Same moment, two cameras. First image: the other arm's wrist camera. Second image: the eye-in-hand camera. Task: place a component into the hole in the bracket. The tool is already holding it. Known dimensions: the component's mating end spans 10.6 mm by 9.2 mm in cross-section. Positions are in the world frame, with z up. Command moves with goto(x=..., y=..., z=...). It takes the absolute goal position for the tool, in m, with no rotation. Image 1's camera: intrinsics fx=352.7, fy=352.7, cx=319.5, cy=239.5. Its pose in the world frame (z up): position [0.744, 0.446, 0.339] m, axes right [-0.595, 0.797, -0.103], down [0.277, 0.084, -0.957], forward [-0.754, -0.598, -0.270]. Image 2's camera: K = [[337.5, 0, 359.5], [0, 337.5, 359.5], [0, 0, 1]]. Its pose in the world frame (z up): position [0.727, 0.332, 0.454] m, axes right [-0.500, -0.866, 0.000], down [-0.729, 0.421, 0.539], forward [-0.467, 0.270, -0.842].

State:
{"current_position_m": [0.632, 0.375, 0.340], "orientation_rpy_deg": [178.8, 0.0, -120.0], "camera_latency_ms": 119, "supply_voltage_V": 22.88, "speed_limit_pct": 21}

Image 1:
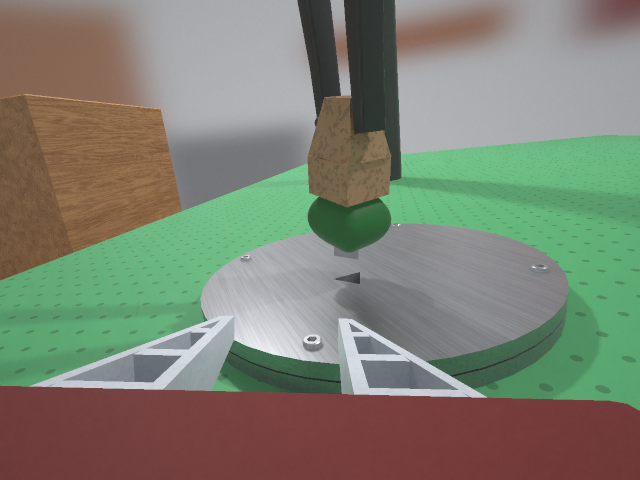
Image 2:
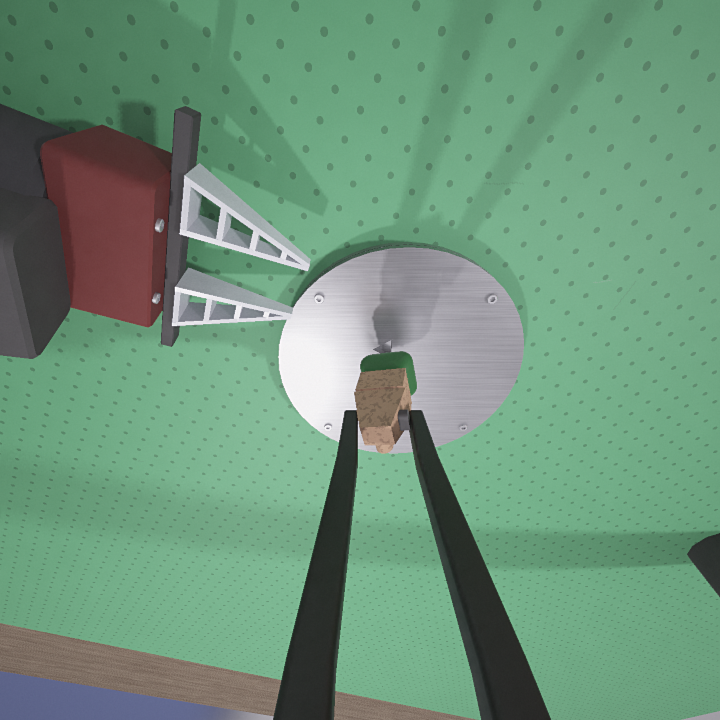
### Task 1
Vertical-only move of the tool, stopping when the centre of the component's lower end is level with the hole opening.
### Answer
goto(x=0.632, y=0.375, z=0.331)
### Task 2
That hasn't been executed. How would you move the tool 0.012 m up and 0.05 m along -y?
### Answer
goto(x=0.632, y=0.325, z=0.352)
